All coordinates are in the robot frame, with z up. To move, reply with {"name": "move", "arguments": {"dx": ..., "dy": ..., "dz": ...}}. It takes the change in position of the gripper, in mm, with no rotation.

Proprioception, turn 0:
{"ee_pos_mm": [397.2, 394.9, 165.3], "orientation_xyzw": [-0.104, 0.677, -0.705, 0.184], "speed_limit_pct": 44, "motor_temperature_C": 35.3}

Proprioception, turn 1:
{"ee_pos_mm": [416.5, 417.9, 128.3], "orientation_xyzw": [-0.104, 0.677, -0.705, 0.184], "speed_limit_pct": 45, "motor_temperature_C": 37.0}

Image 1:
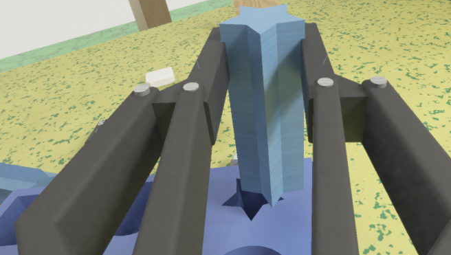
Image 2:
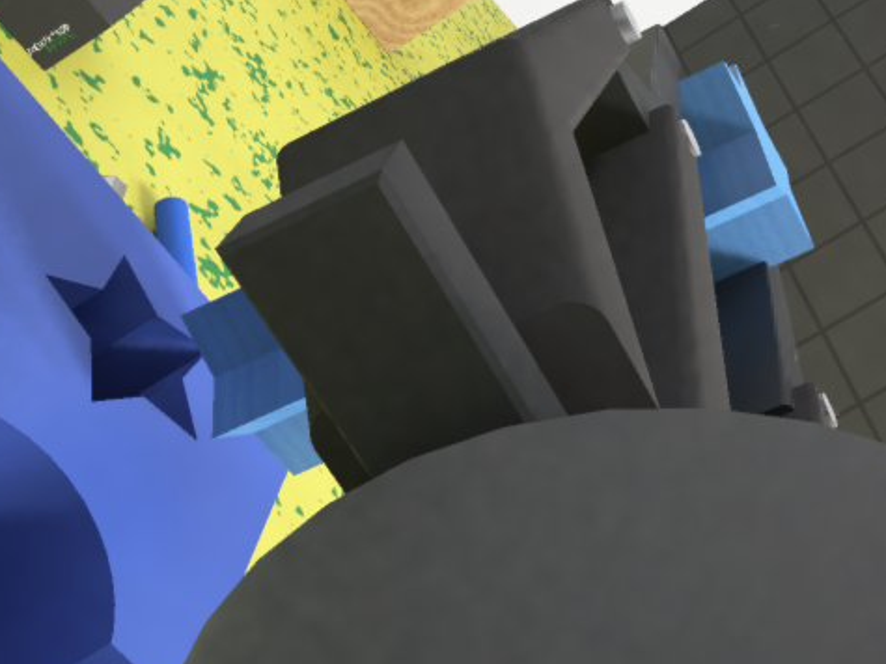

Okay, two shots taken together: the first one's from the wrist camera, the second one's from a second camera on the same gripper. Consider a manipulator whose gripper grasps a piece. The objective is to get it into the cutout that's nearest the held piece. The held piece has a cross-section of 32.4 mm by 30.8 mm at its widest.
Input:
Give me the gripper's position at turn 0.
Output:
[397.2, 394.9, 165.3]

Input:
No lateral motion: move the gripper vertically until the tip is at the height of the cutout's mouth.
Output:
{"name": "move", "arguments": {"dx": 0.0, "dy": 0.0, "dz": -14.6}}
